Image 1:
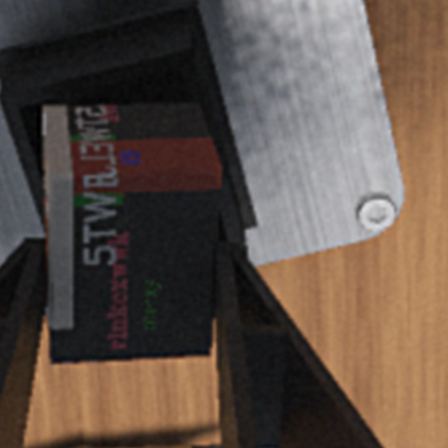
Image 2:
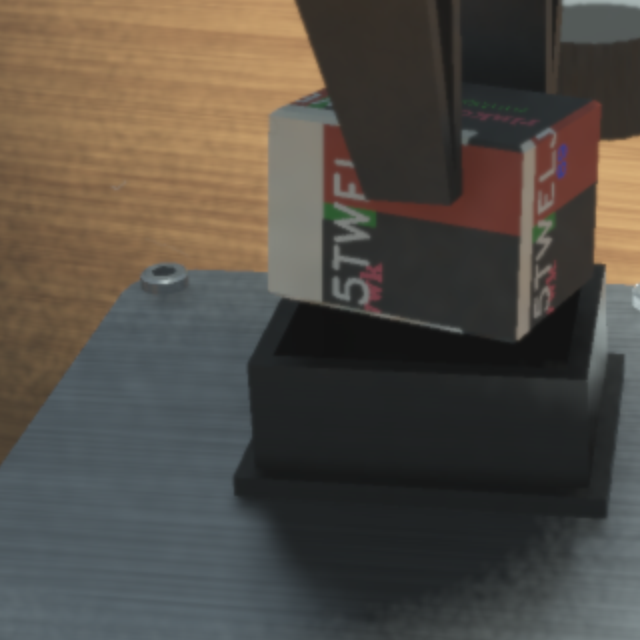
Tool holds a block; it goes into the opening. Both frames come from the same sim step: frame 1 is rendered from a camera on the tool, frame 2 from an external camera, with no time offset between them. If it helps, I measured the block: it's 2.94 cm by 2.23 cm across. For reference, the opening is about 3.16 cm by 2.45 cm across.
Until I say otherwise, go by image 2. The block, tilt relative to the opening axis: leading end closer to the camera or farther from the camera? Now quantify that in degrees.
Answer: closer, 5°
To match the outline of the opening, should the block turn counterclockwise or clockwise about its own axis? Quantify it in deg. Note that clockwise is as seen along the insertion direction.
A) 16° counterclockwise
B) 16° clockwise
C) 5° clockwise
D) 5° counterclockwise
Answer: A
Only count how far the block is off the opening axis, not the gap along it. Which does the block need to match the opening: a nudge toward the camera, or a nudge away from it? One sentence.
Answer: It needs a nudge away from the camera.
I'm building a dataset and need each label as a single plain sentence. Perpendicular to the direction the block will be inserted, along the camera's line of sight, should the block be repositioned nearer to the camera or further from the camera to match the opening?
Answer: It should be repositioned further from the camera.
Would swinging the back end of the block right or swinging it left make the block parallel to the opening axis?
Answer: left
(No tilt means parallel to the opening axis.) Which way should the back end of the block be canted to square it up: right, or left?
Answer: It should be canted left.
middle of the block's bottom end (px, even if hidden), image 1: x=120, y=193
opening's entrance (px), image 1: x=127, y=180
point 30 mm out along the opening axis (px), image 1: x=123, y=289
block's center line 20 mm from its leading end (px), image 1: x=132, y=266
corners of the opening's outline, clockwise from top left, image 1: x=17, y=107, x=179, y=66, x=231, y=250, x=78, y=287
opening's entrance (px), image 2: x=434, y=311
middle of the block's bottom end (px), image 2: x=432, y=288
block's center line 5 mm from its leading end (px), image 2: x=433, y=246
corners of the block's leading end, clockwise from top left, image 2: x=275, y=295, x=362, y=241, x=586, y=281, x=513, y=343
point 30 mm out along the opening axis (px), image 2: x=423, y=58
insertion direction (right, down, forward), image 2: [0.06, 0.95, 0.32]
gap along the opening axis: 3.3 mm
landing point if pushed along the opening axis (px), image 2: x=433, y=315
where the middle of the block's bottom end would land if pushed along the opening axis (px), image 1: x=120, y=182
